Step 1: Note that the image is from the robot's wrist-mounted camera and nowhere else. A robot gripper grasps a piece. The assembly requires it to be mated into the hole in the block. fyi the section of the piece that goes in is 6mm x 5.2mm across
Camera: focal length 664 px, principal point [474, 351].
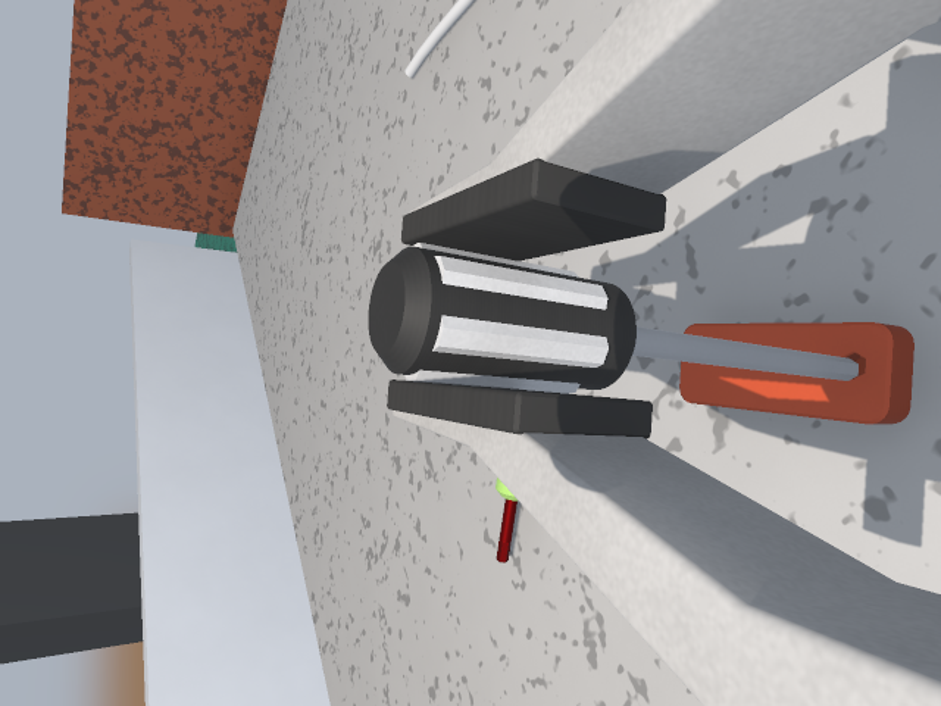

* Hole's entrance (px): [852, 365]
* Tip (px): [849, 369]
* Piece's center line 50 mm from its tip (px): [720, 352]
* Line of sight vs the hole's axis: 28.3°
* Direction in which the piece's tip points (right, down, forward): [0.86, 0.09, 0.50]
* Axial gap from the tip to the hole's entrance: 1.6 mm
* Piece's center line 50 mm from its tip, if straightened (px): [726, 360]
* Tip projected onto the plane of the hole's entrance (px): [852, 370]

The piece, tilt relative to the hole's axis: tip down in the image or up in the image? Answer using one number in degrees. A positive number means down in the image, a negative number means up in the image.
1.9

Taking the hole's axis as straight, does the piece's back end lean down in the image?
No

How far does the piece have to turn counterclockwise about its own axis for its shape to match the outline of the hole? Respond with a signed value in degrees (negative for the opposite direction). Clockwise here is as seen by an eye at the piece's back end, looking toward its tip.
-1.5

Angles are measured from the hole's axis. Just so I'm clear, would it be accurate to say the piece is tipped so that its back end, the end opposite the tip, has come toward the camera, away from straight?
No
